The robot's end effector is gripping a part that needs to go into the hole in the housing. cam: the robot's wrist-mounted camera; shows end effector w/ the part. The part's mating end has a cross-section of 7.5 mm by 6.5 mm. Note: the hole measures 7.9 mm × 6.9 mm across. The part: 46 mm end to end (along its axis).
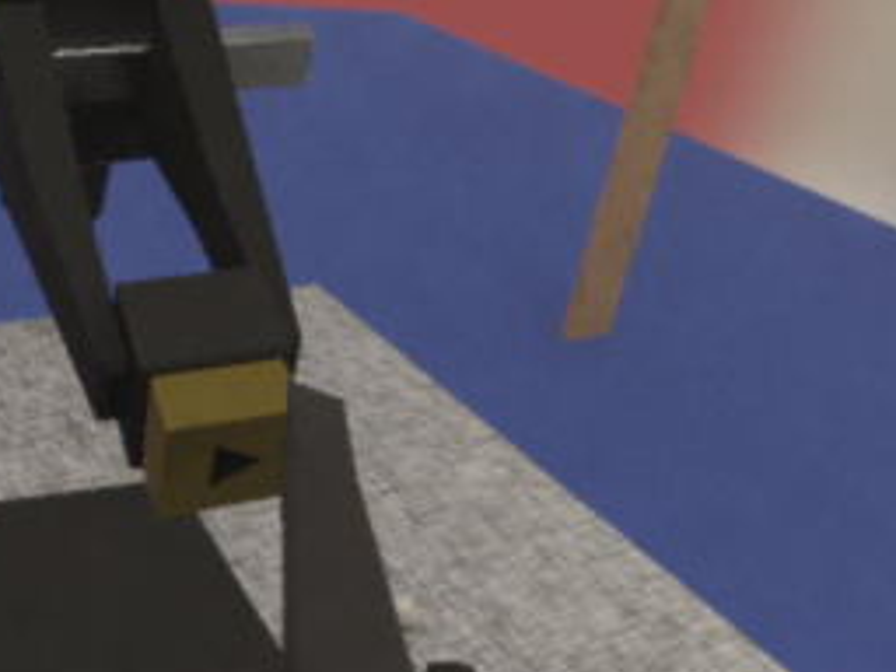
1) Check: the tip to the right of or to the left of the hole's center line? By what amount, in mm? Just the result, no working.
11 mm right
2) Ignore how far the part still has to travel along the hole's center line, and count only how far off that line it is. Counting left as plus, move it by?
11 mm
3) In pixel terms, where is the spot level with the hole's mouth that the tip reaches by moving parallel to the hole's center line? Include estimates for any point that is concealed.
(296, 378)
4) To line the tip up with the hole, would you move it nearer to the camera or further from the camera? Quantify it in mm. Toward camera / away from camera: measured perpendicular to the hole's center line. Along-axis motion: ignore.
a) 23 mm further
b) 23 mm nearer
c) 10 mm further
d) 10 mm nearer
c
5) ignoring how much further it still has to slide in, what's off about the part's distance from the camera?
it's too close
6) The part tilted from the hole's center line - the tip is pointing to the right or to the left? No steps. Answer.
right
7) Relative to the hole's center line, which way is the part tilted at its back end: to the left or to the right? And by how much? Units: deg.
13° left
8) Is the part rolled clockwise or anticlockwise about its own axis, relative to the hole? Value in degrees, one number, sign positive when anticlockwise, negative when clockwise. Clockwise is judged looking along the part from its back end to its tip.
7
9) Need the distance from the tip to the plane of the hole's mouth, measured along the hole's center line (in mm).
3
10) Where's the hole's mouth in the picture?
(229, 464)
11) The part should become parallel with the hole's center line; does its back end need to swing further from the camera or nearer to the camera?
further
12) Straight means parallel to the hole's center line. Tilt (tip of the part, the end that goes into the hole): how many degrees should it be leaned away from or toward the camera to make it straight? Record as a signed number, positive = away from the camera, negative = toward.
-7°
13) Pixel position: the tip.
(305, 400)
